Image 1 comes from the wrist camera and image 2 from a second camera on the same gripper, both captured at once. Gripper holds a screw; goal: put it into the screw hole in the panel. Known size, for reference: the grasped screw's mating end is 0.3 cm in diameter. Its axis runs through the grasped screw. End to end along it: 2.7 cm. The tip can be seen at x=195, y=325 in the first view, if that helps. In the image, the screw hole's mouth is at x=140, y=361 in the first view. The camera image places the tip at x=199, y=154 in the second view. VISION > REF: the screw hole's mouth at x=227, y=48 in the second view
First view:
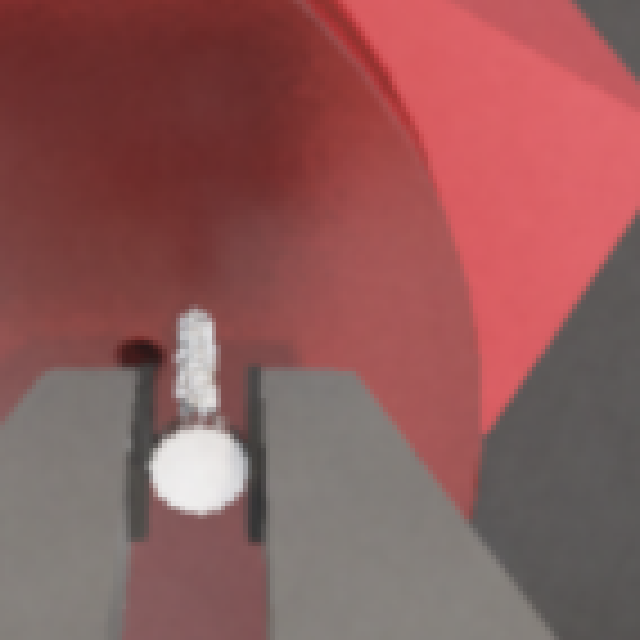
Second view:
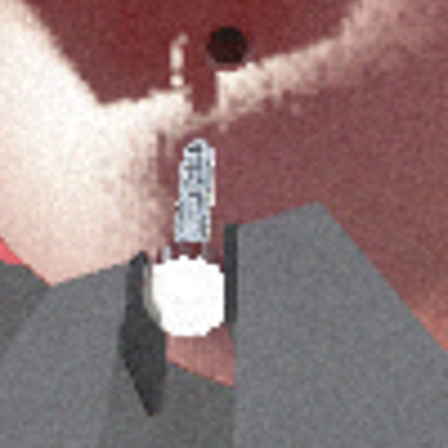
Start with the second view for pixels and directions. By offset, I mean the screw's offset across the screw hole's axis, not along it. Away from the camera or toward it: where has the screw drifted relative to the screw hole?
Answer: Away from it

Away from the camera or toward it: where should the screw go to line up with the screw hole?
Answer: Toward it

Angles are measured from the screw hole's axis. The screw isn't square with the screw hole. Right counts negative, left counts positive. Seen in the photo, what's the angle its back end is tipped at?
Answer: 2°

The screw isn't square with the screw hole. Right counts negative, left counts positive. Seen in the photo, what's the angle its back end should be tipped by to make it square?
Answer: -2°

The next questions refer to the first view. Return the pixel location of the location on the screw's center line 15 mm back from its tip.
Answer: x=197, y=399

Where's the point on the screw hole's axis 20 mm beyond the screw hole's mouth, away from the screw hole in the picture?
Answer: x=127, y=459

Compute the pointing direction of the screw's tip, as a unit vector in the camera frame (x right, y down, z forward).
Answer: [-0.03, -0.26, 0.97]

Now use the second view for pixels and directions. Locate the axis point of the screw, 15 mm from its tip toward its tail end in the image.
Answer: x=192, y=226

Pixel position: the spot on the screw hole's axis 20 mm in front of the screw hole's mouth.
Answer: x=231, y=131

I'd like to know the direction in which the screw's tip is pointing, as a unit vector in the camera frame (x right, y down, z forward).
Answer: [0.02, -0.30, 0.95]

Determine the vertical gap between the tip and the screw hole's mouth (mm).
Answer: 6.9

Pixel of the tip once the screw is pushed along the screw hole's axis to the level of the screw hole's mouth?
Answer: x=199, y=125

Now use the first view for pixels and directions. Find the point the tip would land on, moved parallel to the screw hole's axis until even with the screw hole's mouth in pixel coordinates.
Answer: x=196, y=296
